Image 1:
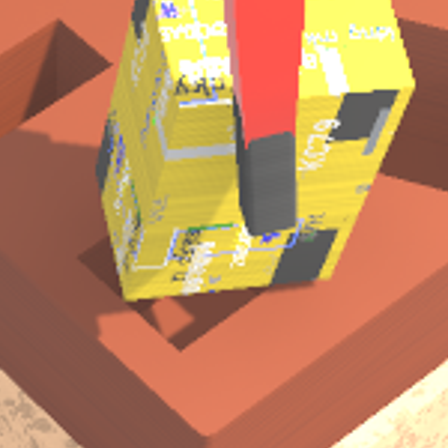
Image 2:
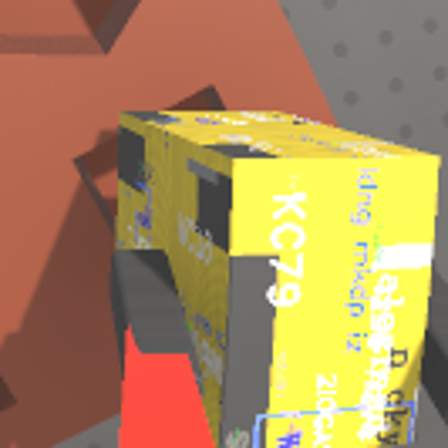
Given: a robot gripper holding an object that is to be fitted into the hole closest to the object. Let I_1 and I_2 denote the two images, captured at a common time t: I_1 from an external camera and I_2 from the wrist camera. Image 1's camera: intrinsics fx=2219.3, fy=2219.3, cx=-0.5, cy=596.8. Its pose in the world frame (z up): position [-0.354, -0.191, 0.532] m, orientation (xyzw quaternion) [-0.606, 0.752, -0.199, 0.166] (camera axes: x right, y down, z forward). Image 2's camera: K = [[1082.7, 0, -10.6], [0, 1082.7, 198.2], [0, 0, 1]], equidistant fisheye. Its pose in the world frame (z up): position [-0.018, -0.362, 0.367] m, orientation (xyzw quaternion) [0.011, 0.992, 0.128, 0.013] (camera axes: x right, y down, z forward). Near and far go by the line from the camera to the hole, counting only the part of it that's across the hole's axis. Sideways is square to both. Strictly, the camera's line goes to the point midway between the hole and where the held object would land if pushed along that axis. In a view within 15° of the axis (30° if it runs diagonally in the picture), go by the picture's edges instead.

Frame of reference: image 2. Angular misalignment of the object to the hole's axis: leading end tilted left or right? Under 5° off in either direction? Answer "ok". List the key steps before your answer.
Leading end at (194, 220)
50 mm back along its center line: (281, 277)
If it were straight, that would be at (240, 301)
The difference has a component of 47.4 px right
At about 5.96 px/mm, that's 47.4 / 5.96 = 8.0 mm
Its rear end leans asin(8.0 / 50) = 9° that way, so its leading end points left
Answer: Left

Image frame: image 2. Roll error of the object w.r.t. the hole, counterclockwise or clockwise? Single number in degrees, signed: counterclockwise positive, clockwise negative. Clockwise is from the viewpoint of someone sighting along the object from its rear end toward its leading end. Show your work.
Across its leading end, its midline runs from (189, 325) to (197, 110)
Matched to the hole, that would run from (240, 309) to (143, 125)
So it's rolled about 30° clockwise
Answer: -30

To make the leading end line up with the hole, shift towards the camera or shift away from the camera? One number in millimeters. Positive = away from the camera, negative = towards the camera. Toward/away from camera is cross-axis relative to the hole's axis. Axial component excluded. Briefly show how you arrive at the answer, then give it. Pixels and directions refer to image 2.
Image 2: leading end at (194, 220), hole at (191, 214)
Image 1: leading end at (211, 224), hole at (205, 249)
Let g be the gap along the axis, d the offset away from image 2's camera, and s the offset to the right in image 2
s ≈ -0.1 mm
In image 2 it looks 1.2 mm out along the axis: 0.31 g + 0.95 d = 1.2
In image 1 it looks 5.5 mm out along the axis: 0.63 g - 0.6 d - 0.5 s = 5.5
Solving: g = 7.5 mm, d = -1.2 mm
Answer: 1.2
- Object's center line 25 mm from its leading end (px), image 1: (233, 160)
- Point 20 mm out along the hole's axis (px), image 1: (212, 190)
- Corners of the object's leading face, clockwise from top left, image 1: (94, 170), (294, 150), (329, 279), (124, 301)
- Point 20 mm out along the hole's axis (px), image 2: (207, 241)
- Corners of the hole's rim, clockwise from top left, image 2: (71, 160), (213, 83), (304, 267), (169, 338)
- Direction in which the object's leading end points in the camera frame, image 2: [-0.12, -0.17, 0.98]
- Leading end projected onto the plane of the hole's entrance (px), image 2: (188, 210)
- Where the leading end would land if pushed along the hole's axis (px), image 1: (208, 246)
